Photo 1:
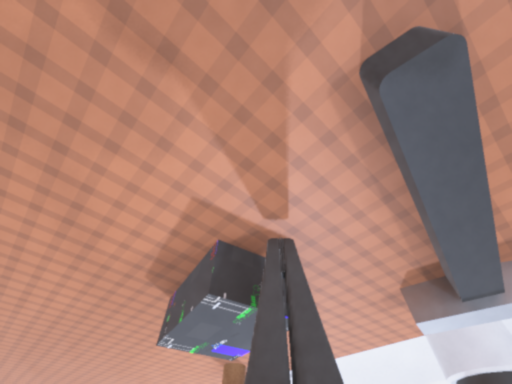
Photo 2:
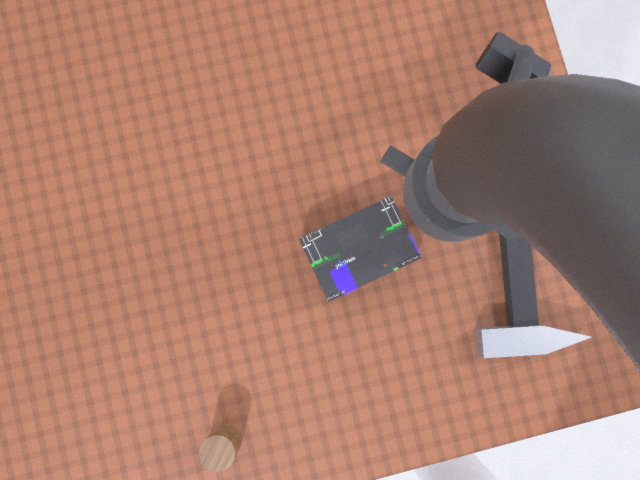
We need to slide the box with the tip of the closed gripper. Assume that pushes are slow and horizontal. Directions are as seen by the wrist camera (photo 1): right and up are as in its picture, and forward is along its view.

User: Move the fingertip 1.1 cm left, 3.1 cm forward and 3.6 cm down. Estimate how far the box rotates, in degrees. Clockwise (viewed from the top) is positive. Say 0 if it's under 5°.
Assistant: 8
